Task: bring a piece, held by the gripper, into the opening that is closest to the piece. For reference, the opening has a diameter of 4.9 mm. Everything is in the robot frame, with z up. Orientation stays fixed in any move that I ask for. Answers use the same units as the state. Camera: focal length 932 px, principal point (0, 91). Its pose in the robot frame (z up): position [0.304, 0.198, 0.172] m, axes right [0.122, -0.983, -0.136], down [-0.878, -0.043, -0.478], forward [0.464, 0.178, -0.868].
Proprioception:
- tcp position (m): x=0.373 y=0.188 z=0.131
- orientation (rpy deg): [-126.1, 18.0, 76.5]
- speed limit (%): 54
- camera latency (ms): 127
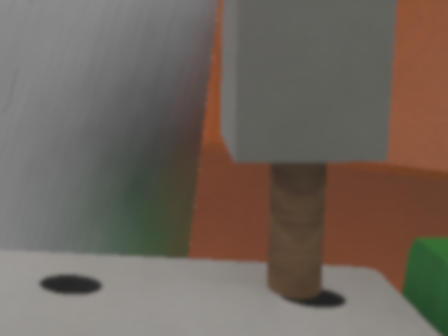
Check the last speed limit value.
54%

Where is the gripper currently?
x=0.373 y=0.188 z=0.131

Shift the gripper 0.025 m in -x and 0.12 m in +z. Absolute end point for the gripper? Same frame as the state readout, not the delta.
x=0.348 y=0.188 z=0.251
